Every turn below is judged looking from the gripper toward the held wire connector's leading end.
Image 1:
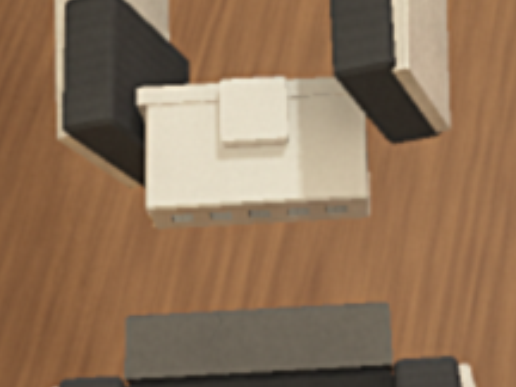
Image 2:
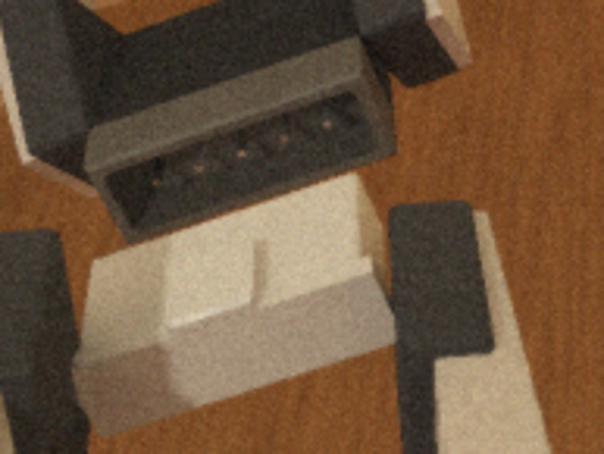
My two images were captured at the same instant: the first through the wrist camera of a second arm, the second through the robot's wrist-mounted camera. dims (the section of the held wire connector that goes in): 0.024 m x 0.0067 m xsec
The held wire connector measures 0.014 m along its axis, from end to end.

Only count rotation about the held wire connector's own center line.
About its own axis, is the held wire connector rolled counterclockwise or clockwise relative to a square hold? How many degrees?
Counterclockwise, 17.9°
